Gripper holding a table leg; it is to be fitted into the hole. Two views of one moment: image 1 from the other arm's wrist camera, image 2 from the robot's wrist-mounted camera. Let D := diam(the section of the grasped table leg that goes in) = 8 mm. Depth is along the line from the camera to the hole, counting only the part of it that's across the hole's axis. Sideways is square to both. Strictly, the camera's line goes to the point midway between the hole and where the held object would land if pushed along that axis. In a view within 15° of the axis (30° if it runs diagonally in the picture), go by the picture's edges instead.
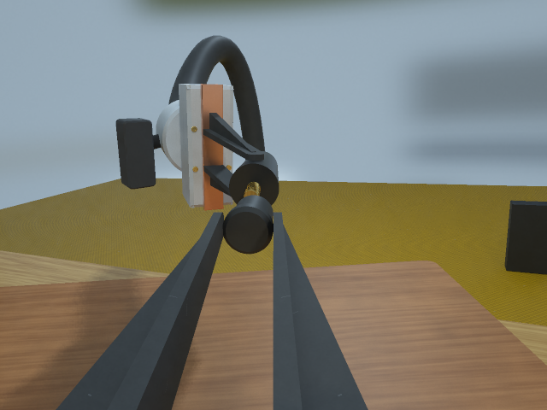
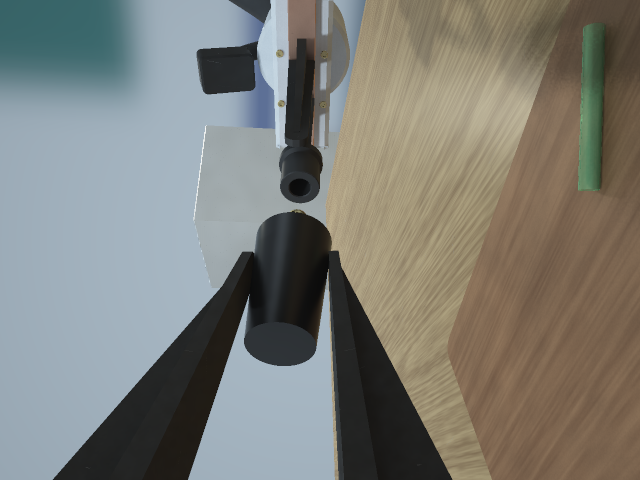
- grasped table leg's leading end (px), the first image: [250, 197]
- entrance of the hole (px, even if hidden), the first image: [254, 213]
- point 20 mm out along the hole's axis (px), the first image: [259, 201]
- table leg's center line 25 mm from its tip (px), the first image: [255, 183]
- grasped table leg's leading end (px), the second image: [297, 216]
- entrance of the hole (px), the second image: [299, 188]
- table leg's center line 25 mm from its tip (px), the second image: [291, 259]
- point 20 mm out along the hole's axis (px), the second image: [298, 216]
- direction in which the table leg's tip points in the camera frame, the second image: [0.05, -0.66, 0.75]
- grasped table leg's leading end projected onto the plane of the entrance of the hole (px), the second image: [299, 178]
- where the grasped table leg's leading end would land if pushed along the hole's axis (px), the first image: [243, 212]
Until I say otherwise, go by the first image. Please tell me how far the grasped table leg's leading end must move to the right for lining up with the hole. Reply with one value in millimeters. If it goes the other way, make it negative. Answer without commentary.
5
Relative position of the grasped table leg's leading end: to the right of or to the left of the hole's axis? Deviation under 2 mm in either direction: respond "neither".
left
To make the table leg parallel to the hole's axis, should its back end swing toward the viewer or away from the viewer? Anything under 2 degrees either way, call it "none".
away
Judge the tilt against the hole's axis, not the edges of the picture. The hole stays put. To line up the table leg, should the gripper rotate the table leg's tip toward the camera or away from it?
Rotate the tip 2° toward the camera.
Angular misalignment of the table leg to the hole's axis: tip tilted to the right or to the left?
right
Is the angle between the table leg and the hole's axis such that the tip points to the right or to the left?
right
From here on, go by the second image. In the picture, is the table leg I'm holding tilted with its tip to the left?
No
